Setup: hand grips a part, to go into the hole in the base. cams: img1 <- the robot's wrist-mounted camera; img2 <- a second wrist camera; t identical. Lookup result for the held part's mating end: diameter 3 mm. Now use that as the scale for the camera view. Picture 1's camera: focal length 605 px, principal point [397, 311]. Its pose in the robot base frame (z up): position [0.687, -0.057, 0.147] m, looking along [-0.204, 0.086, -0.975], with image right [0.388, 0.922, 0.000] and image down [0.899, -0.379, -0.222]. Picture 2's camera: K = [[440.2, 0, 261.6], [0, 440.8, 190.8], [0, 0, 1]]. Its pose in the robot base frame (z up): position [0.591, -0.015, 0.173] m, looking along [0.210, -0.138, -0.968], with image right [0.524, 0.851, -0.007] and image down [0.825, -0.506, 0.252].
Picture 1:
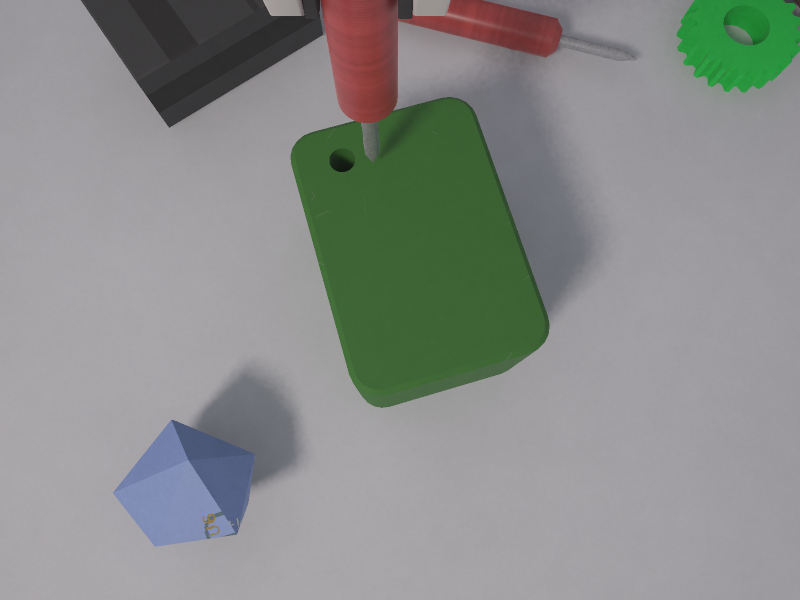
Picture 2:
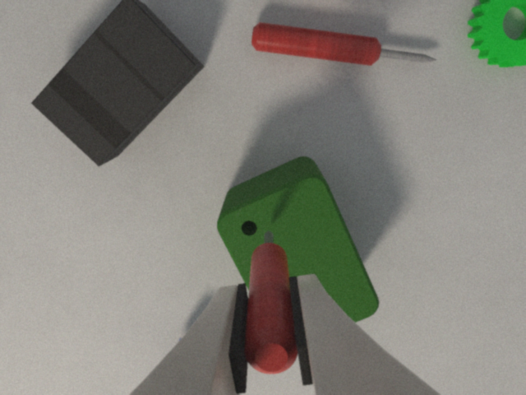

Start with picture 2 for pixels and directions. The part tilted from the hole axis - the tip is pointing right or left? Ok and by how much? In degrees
0.0°
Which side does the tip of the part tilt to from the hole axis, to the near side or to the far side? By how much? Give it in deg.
0.0°
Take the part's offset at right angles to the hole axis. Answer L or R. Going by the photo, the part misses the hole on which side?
R
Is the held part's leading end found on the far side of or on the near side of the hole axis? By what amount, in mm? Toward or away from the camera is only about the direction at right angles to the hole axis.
0 mm
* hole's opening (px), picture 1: [342, 160]
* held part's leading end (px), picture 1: [373, 161]
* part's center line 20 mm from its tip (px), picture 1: [368, 106]
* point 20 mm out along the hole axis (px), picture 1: [331, 105]
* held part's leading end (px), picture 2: [268, 231]
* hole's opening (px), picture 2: [249, 228]
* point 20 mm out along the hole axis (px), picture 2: [246, 251]
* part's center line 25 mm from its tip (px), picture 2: [269, 262]
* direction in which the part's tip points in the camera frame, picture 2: [0.01, -0.25, 0.97]
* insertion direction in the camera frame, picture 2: [0.01, -0.25, 0.97]
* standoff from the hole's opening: 2 mm
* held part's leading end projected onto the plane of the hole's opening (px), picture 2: [268, 229]
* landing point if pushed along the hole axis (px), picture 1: [373, 166]
